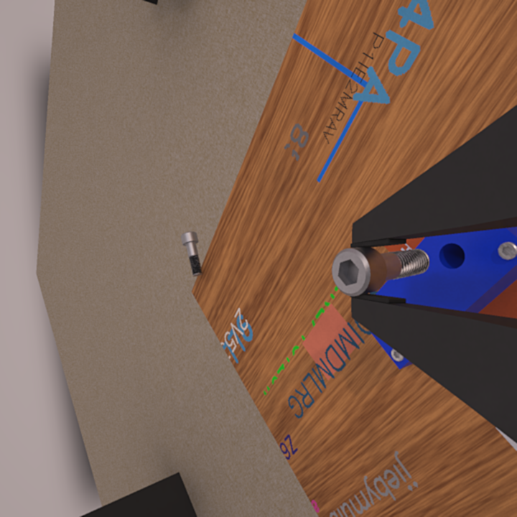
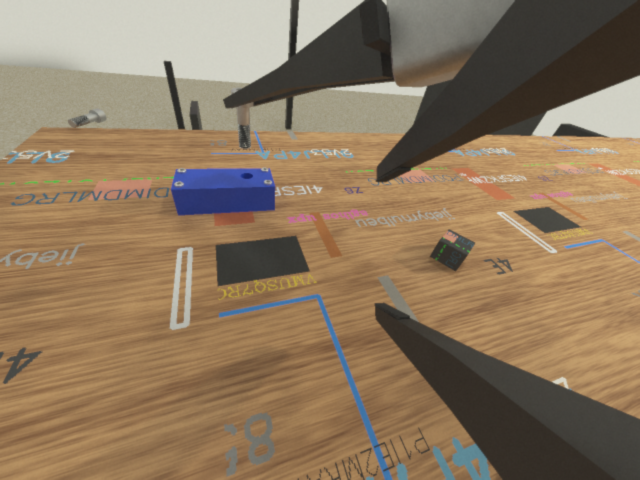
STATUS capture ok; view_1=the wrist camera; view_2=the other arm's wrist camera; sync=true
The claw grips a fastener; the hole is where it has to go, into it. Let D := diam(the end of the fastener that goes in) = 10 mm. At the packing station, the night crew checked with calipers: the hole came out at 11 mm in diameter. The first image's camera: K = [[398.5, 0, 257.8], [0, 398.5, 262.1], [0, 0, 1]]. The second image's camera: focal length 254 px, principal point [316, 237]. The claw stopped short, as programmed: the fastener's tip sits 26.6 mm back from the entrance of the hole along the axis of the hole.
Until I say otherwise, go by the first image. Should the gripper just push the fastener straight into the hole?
Yes. It's lined up and straight, so slide it straight in.

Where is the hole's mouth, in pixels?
[451, 256]

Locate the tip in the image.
[418, 261]

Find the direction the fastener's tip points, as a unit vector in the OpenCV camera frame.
[0.78, -0.09, 0.61]

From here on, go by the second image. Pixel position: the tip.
[245, 146]

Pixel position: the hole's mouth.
[246, 175]

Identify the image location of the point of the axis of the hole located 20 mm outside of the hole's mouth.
[245, 154]

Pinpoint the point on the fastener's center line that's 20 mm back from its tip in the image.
[243, 121]

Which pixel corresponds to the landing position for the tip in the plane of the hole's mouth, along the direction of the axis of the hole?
[246, 175]

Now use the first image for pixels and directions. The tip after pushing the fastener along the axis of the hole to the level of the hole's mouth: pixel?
[451, 256]
